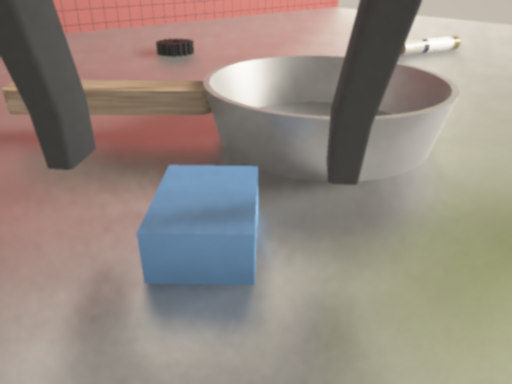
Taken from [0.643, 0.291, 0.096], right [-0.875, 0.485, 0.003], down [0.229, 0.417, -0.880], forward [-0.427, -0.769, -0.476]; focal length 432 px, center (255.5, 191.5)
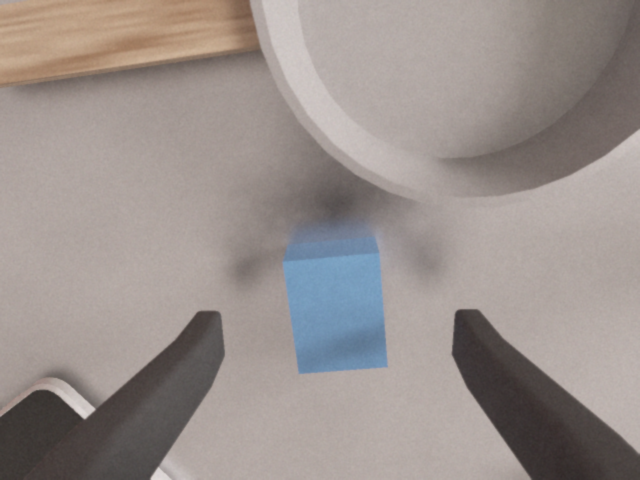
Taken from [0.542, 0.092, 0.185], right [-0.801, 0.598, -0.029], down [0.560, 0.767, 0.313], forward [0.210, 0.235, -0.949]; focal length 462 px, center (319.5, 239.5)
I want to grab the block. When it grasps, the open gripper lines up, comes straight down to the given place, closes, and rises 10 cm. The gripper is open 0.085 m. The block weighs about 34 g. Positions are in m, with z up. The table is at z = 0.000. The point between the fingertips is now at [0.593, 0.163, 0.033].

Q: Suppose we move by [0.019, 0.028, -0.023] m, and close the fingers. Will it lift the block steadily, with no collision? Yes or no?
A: No

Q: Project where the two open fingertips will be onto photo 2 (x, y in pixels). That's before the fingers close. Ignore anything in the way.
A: [242, 376] and [435, 376]
